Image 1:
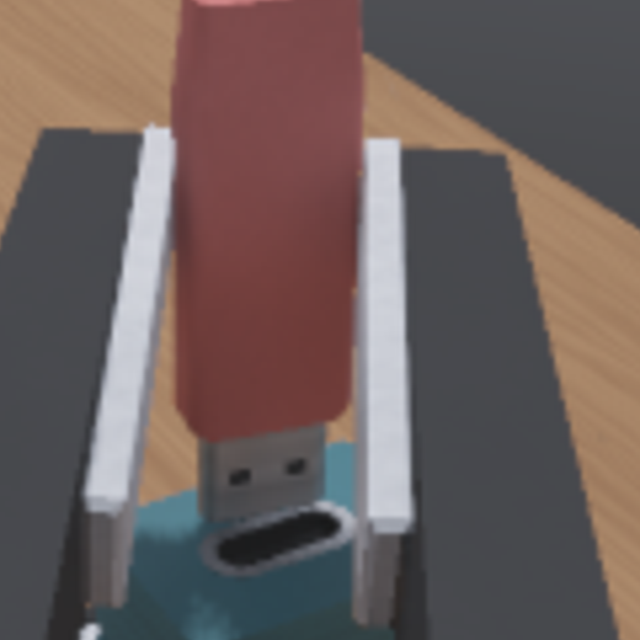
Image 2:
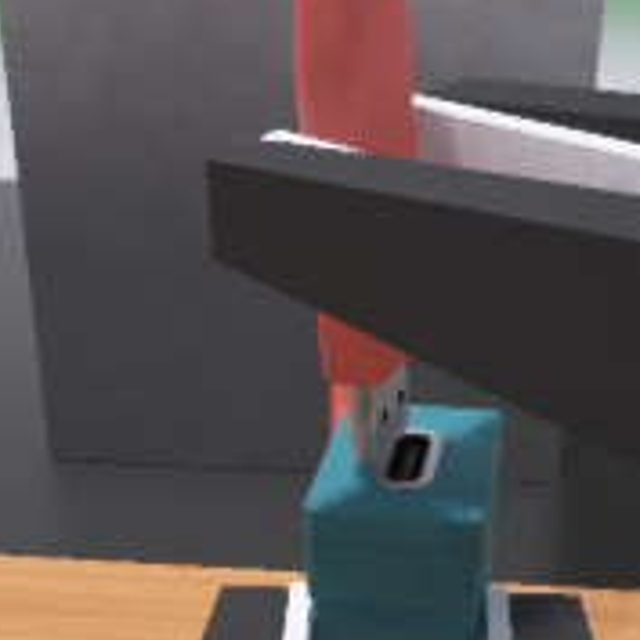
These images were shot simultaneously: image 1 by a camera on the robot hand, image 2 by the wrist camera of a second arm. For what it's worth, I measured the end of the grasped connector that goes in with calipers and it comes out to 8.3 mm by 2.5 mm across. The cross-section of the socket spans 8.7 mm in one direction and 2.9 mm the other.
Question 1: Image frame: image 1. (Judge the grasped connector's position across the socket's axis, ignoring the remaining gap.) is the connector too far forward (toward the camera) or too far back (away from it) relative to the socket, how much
too far back, 1.9 mm
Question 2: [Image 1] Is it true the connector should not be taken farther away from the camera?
Yes
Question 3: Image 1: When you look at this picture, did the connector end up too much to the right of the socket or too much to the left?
left
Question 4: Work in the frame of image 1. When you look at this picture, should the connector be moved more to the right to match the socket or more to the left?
right
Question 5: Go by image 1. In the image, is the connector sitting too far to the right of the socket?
No
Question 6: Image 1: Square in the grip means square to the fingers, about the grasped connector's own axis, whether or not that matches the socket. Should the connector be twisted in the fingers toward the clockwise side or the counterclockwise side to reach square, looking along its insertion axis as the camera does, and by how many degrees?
the clockwise side, 21.1 degrees
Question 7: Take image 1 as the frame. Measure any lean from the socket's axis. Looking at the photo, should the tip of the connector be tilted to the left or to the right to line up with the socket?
To the left.
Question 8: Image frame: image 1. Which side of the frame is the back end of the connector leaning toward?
Left
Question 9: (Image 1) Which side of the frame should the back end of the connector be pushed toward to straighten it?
Right
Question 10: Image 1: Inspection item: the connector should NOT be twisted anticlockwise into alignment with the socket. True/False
False
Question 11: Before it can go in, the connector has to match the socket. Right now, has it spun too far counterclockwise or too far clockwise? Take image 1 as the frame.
clockwise
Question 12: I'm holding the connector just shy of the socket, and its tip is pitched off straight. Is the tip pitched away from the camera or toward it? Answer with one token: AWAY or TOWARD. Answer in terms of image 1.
TOWARD
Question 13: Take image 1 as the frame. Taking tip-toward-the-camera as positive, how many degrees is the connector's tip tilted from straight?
3.6 degrees
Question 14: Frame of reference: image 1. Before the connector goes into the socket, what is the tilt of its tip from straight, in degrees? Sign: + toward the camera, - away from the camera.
+3.6°
